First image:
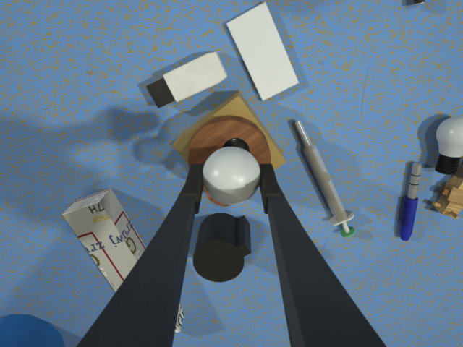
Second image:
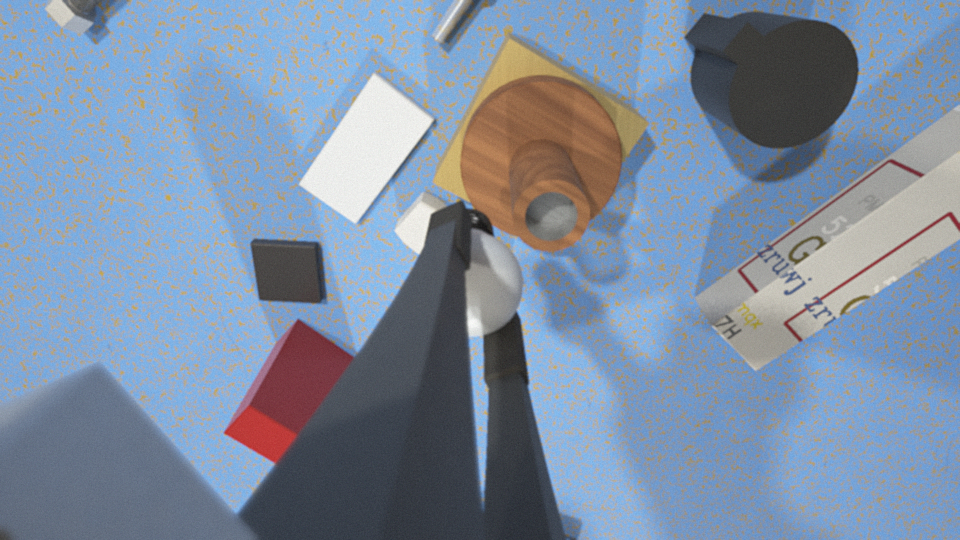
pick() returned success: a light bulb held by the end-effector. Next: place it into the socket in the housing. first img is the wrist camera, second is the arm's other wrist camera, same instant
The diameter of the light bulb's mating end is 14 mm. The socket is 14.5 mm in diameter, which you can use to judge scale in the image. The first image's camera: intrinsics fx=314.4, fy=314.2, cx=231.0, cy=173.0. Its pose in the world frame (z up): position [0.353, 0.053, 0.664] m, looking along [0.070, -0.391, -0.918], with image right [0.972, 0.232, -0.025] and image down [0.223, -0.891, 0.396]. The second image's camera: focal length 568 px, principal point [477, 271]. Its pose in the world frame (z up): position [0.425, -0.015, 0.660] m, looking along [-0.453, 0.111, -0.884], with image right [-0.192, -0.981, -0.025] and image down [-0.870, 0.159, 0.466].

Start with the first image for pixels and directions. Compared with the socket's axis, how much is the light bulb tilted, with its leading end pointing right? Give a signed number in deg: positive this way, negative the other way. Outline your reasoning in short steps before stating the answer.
Leading end at [235, 150]
30 mm back along its center line: [231, 176]
If it were straight, that would be at [235, 173]
The difference has a component of 3.5 px left
At about 2.41 px/mm, that's 3.5 / 2.41 = 1.5 mm
Its tail end leans asin(1.5 / 30) = 3° that way, so its leading end points right
So: 3

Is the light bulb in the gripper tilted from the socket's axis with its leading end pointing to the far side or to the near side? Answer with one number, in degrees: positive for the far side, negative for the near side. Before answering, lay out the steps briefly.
If it were straight, the light bulb would be seen about 19° from end-on
It's seen about 22° from end-on
Its tail end leans 22 - 19 = 3° to the far side, so its leading end points to the near side
So: -3

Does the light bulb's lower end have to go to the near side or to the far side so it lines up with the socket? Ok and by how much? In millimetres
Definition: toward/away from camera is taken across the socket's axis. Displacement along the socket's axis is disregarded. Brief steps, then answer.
The first image: leading end at [235, 150], socket at [224, 188]
The second image: leading end at [468, 230], socket at [551, 216]
Let g be the gap along the axis, d the offset away from the first image's camera, and s the offset to the right in the first image
s ≈ 4.4 mm
In the first image it looks -19.9 mm out along the axis: 0.44 g + 0.9 d - 0.03 s = -19.9
In the second image it looks -22.9 mm across the axis (right is positive): 1.0 d - 0.08 s = -22.9
Solving: g = 1.2 mm, d = -22.5 mm
So: Far side, 22.5 mm

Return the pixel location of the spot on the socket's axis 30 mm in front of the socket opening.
[221, 218]

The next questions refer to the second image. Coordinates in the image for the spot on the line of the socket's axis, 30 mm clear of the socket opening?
[562, 266]

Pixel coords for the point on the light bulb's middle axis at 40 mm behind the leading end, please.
[472, 309]

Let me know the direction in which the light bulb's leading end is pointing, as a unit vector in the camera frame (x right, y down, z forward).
[-0.03, -0.49, 0.87]

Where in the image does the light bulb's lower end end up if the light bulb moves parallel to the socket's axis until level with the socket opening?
[468, 228]

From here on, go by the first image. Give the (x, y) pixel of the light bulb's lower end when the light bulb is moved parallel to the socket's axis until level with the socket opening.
[235, 149]

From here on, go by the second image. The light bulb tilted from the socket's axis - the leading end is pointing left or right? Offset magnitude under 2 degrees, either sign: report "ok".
Left

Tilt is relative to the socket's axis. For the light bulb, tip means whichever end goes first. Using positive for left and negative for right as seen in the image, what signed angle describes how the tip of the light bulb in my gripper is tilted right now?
3°
